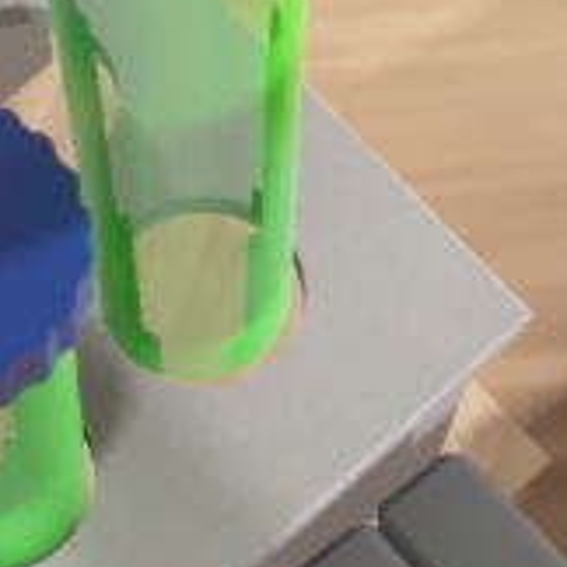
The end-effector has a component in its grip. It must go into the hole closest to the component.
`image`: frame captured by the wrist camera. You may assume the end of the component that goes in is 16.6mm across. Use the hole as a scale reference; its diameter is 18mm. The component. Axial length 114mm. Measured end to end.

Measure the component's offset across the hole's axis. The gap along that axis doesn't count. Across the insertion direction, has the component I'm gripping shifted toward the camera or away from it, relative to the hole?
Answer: It has shifted toward the camera.

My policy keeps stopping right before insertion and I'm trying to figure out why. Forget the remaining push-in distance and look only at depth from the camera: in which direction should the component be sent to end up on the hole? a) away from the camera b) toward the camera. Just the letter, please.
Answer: a

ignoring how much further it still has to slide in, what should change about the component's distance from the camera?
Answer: make it farther

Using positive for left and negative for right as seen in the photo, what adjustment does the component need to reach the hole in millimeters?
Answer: -1.0 mm

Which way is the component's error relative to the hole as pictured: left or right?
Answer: Left
